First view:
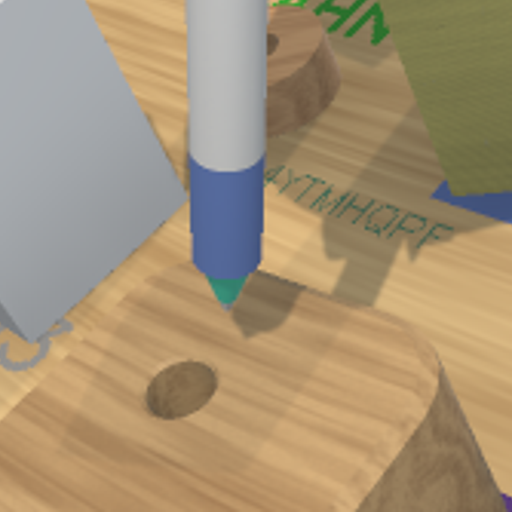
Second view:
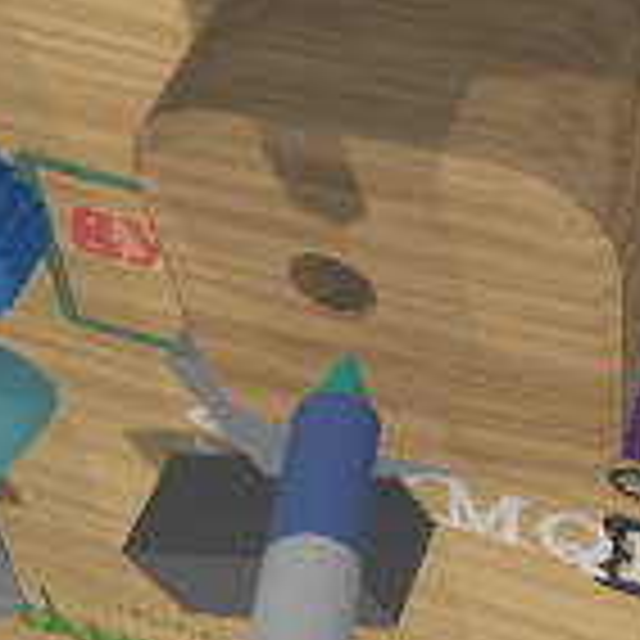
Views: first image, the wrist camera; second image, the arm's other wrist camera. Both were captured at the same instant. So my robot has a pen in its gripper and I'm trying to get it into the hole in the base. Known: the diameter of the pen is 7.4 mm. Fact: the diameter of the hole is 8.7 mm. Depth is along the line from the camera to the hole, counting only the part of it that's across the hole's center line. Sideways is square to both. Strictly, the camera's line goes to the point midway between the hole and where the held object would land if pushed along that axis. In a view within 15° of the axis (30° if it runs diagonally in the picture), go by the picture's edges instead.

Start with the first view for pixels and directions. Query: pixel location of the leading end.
(226, 309)
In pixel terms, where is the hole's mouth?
(178, 386)
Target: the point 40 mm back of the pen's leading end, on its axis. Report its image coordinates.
(226, 22)
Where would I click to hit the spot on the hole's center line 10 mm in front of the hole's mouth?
(145, 336)
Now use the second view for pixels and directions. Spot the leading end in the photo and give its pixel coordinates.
(348, 351)
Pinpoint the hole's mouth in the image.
(328, 287)
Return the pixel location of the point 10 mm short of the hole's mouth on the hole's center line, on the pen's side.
(288, 370)
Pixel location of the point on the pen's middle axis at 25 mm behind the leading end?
(311, 571)
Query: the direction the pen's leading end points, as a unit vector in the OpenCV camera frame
[0.04, -0.64, 0.77]
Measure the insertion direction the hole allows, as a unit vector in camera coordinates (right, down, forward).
[0.30, -0.77, 0.57]
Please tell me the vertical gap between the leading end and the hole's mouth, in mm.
11 mm
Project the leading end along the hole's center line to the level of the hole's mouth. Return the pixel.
(391, 257)
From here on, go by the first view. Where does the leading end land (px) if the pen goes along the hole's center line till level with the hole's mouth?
(260, 365)
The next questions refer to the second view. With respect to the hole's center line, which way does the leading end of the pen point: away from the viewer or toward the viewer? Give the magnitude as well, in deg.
away, 18°
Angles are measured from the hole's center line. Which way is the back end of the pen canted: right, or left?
It's canted right.
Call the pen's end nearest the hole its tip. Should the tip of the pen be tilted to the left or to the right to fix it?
The tip should be tilted to the right.
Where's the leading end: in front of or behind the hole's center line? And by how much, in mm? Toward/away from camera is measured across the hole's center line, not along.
in front, 9 mm
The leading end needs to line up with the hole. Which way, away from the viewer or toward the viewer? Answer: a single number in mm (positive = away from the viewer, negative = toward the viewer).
9
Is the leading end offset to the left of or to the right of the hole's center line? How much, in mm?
right, 4 mm
